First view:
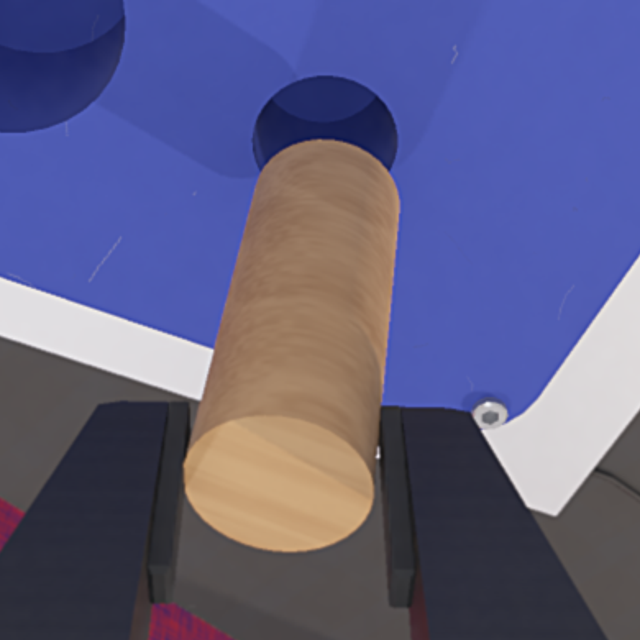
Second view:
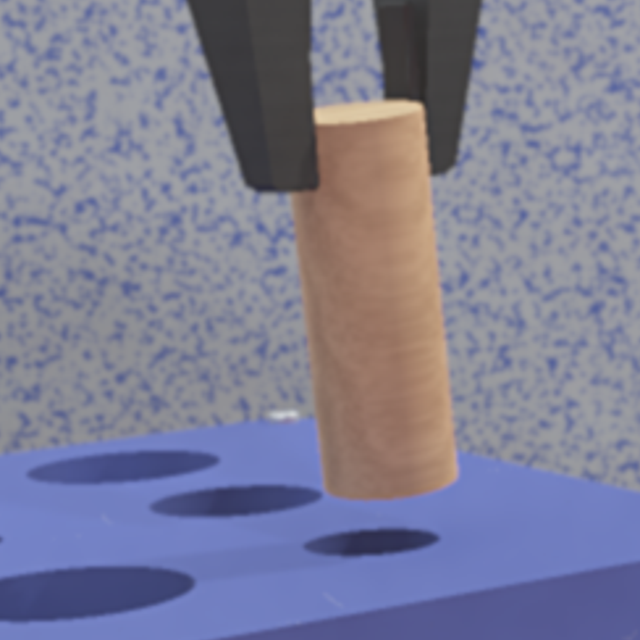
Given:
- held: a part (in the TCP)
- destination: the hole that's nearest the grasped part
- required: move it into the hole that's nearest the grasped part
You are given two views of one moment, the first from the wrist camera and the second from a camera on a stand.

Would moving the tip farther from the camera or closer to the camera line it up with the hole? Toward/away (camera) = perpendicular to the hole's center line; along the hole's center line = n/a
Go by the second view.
Farther
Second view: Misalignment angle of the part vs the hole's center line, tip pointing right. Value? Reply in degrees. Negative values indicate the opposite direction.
2.2
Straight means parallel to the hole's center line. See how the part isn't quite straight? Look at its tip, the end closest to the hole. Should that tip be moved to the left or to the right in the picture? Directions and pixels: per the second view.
Left
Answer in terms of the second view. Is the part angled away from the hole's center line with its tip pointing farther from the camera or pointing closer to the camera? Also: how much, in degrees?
6.0 degrees farther
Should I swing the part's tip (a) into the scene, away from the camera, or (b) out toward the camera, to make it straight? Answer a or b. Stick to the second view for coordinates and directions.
b
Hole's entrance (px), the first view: (325, 143)
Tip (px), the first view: (326, 204)
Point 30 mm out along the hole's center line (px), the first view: (328, 280)
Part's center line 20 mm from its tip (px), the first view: (309, 305)
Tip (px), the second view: (390, 480)
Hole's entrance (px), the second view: (372, 542)
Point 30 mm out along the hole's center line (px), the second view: (356, 313)
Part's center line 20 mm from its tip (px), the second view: (374, 329)
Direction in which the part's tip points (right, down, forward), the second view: [0.07, 0.95, 0.31]
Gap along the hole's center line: 8.3 mm
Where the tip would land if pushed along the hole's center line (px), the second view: (394, 543)
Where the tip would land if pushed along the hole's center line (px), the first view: (325, 170)
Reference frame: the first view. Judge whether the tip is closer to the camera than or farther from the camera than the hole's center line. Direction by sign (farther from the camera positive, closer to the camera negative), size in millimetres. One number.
3.7
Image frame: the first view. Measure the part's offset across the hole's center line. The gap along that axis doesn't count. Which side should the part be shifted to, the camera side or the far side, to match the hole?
The camera side, 3.7 mm.
